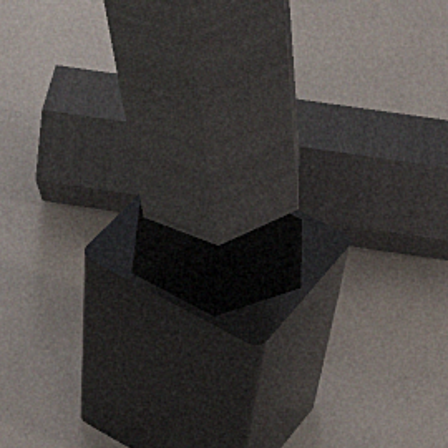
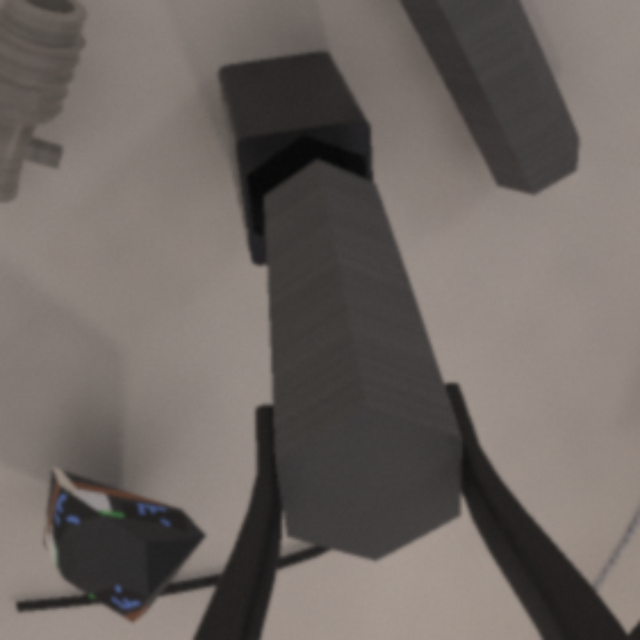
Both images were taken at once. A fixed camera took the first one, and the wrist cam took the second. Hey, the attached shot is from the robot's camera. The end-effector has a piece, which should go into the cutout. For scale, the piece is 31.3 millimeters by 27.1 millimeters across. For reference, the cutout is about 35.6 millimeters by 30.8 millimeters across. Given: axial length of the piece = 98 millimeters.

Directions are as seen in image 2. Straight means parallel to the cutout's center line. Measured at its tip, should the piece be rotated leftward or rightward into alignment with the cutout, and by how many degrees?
Leftward, 4°

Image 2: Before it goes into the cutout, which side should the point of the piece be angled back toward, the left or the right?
It should be angled back toward the left.

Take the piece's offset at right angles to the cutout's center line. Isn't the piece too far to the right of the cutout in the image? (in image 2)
Yes

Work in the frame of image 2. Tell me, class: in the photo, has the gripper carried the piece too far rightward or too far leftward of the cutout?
It has carried it too far rightward.

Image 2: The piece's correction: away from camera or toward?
Away from the camera.

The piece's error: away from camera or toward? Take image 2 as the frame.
Toward the camera.

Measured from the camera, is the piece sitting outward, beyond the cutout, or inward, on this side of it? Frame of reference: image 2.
Inward

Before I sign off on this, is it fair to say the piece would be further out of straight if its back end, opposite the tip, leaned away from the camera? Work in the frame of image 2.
No

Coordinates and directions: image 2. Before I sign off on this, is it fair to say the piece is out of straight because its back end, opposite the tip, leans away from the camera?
No
